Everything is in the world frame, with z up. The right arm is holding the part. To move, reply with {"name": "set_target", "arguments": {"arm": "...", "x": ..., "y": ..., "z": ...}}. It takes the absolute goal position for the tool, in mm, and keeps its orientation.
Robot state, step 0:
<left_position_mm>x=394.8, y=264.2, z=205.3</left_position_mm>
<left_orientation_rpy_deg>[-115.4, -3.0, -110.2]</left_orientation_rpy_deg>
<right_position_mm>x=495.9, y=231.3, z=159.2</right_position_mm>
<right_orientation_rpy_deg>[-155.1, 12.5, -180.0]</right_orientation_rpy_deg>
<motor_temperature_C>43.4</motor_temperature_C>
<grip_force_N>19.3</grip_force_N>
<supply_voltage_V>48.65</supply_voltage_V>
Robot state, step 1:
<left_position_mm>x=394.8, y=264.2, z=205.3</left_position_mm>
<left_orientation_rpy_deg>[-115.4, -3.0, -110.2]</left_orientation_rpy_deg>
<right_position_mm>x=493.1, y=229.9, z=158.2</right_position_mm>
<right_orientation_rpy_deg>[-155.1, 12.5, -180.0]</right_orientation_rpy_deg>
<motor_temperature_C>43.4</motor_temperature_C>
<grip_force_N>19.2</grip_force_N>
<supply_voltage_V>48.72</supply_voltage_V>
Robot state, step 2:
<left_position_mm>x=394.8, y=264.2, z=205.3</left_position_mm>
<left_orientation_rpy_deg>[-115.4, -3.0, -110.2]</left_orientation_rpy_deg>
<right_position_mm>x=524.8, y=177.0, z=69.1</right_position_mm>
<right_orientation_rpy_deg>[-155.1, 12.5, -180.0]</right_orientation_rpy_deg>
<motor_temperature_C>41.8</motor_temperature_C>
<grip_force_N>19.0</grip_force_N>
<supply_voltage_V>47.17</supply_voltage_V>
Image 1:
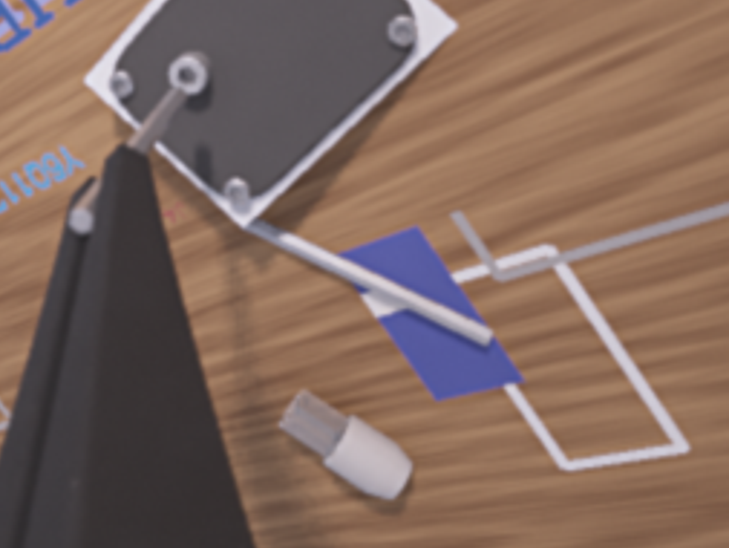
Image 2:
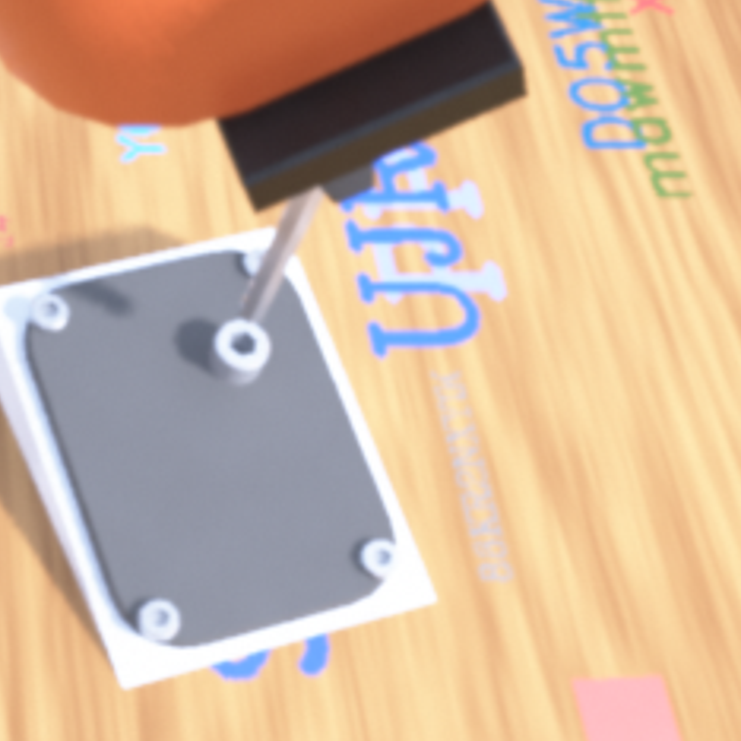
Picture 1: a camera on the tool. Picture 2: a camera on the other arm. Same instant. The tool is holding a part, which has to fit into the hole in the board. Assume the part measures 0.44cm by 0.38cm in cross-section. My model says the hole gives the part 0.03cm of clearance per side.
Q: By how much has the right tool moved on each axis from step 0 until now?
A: x=28.9, y=-54.3, z=-90.1
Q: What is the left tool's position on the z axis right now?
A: 205.3
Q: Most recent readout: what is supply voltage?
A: 47.17 V
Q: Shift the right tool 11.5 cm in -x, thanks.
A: {"name": "set_target", "arguments": {"arm": "right", "x": 409.8, "y": 177.0, "z": 69.1}}
